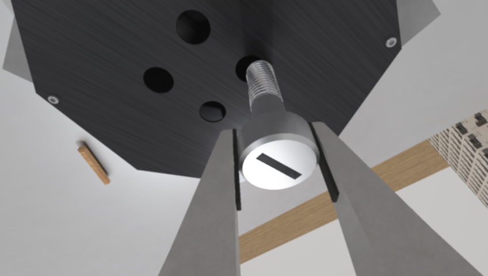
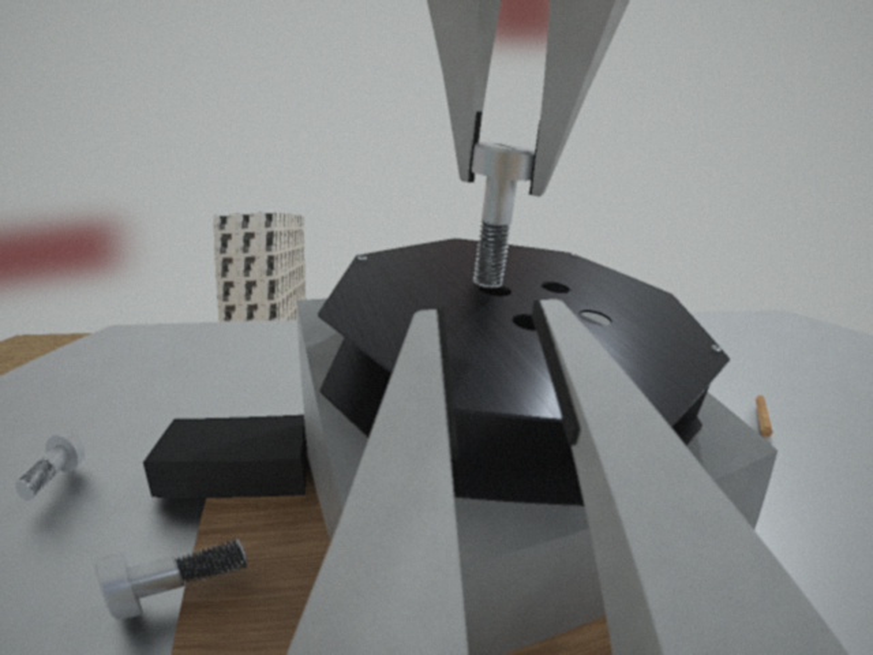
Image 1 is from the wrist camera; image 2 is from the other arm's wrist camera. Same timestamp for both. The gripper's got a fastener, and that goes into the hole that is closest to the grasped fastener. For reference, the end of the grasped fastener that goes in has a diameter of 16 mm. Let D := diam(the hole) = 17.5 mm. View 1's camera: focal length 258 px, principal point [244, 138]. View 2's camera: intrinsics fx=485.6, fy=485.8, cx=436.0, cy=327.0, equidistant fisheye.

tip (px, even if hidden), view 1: [259, 72]
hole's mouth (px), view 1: [250, 69]
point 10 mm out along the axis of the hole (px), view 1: [251, 78]
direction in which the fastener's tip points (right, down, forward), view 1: [-0.06, -0.67, 0.74]
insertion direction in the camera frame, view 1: [-0.06, -0.67, 0.74]
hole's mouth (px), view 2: [495, 289]
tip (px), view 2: [487, 282]
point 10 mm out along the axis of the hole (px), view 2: [498, 271]
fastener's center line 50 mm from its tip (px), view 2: [500, 189]
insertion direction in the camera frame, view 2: [-0.09, 0.89, 0.45]
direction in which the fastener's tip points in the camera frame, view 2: [-0.09, 0.89, 0.45]
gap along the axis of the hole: 2.2 mm
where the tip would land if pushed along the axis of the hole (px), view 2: [486, 286]
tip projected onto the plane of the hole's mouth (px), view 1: [259, 70]
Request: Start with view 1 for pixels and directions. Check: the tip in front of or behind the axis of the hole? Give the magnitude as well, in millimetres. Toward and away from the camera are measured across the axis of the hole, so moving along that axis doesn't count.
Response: behind, 1.8 mm
